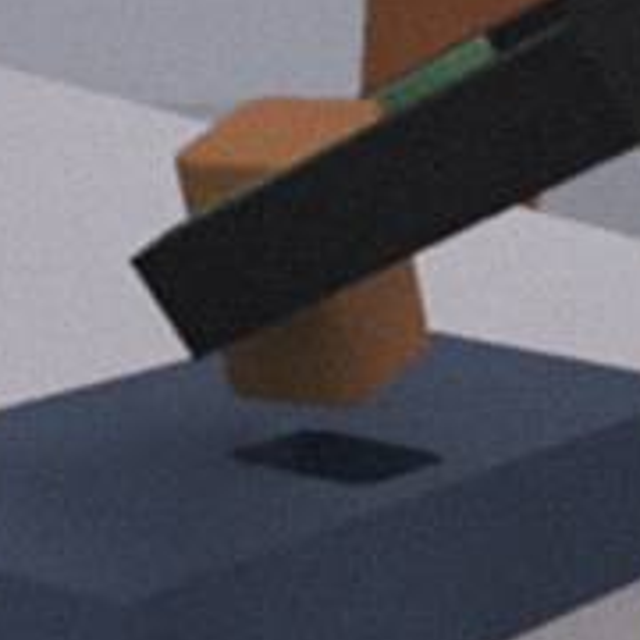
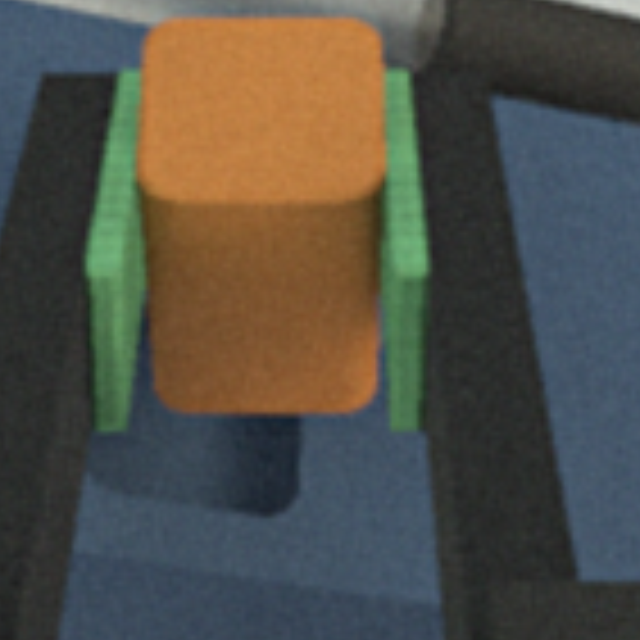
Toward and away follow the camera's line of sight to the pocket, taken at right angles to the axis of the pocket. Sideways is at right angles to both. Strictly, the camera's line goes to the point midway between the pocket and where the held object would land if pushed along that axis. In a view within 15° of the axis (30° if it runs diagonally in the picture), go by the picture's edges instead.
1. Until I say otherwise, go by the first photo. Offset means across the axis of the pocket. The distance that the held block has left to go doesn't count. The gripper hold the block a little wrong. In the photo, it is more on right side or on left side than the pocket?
Left side
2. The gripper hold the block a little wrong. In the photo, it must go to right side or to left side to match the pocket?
Right side
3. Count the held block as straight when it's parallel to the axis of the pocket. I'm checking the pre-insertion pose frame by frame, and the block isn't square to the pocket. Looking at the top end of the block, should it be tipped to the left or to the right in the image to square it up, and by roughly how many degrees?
To the right, about 14°
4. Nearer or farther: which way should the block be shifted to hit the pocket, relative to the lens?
Nearer
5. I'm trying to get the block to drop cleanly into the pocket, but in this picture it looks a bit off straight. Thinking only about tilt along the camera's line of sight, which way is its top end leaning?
Toward the camera
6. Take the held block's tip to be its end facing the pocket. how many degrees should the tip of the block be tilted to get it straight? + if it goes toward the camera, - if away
+13°
